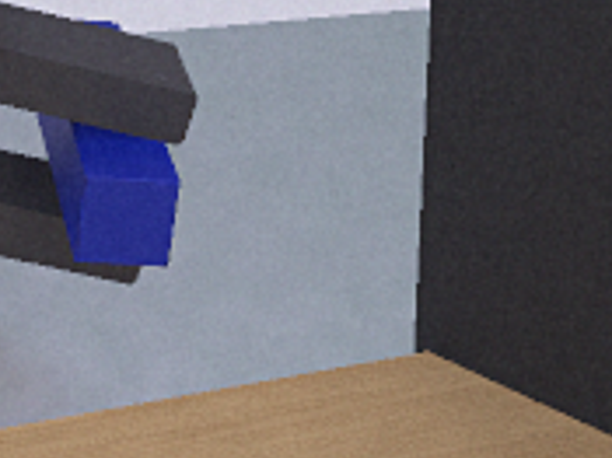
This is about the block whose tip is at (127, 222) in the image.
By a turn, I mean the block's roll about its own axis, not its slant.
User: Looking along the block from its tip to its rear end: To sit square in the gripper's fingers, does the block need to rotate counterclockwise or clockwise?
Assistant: clockwise
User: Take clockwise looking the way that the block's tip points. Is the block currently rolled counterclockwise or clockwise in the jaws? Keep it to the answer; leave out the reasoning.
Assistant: clockwise
